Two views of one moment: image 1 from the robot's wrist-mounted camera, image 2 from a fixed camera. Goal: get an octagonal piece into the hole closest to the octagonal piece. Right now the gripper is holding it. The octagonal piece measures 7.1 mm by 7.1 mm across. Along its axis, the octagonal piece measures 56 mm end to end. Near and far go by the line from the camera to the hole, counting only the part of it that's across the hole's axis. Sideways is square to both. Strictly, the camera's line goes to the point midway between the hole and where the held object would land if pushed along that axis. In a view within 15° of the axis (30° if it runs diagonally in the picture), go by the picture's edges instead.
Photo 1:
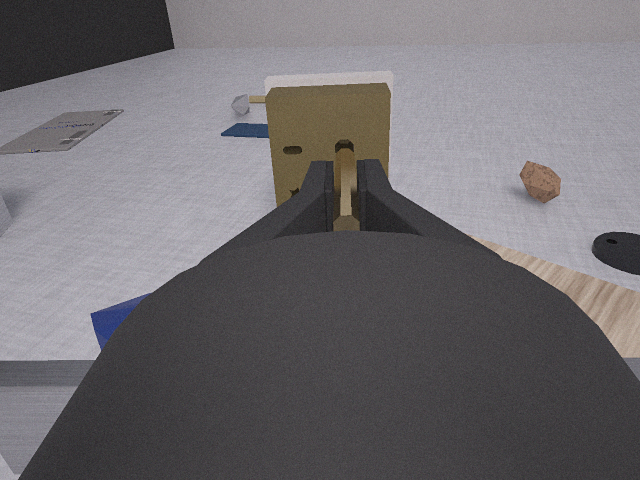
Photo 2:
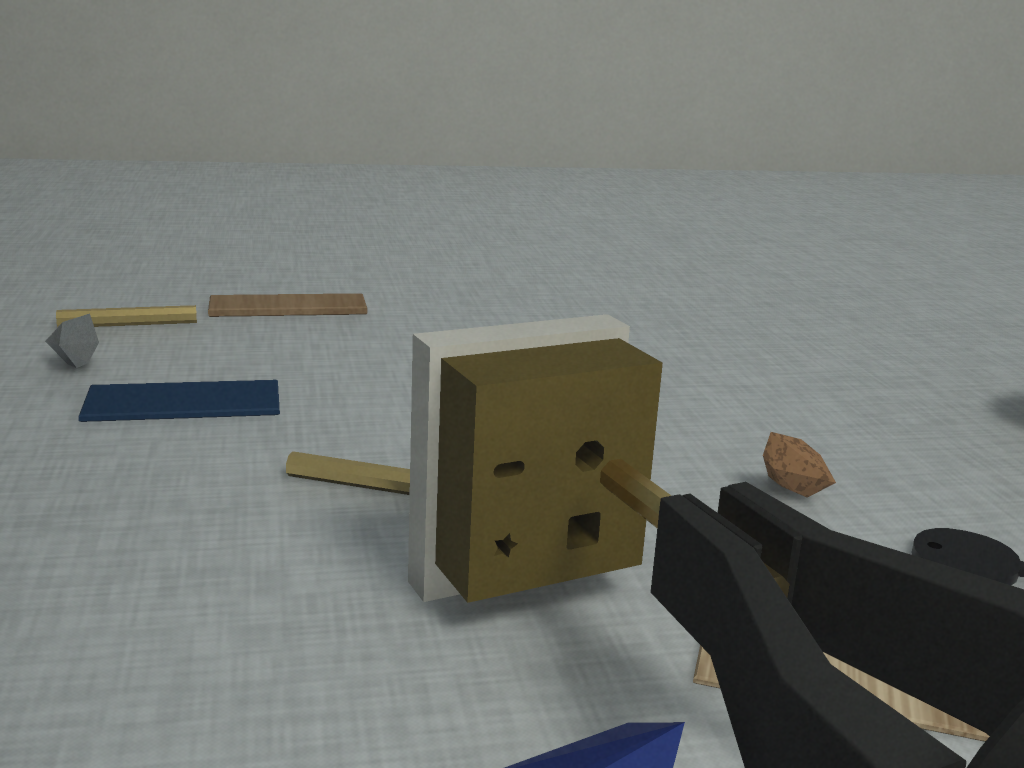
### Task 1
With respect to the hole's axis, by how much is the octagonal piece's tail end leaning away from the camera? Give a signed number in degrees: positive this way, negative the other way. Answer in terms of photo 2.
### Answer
0
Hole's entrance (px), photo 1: (344, 148)
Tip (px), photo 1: (345, 157)
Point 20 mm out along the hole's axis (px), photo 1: (344, 166)
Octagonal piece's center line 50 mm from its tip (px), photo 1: (346, 217)
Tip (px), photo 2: (613, 473)
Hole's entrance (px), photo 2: (589, 456)
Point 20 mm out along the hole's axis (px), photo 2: (636, 491)
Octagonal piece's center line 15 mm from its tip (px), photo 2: (650, 501)
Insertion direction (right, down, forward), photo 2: [-0.45, -0.33, 0.83]
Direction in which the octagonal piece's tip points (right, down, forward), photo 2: [-0.45, -0.33, 0.83]
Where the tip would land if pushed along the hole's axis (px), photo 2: (590, 456)
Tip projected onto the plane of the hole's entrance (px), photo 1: (344, 148)
